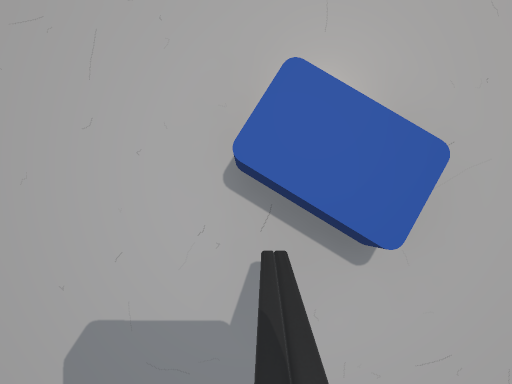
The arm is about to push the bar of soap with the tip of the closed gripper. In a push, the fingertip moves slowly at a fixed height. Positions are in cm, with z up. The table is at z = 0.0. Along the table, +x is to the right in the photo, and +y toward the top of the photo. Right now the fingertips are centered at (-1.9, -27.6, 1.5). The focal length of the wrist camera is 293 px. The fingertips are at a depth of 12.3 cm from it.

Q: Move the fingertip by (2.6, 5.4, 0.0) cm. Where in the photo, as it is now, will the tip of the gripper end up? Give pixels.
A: (331, 131)

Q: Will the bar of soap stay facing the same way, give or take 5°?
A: No

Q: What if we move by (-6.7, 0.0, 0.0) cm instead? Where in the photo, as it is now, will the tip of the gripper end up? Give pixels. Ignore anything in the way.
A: (112, 257)

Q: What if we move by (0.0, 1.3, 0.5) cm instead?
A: (274, 225)
